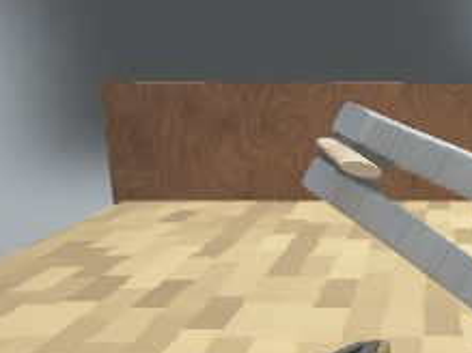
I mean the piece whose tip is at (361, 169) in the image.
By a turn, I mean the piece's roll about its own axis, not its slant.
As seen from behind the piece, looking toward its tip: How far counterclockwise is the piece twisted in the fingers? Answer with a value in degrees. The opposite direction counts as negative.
-19
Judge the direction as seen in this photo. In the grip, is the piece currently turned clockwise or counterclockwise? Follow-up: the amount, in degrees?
19° counterclockwise
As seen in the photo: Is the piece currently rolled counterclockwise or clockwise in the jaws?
counterclockwise
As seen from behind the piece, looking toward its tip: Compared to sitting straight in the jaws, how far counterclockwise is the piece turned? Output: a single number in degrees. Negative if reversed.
-19
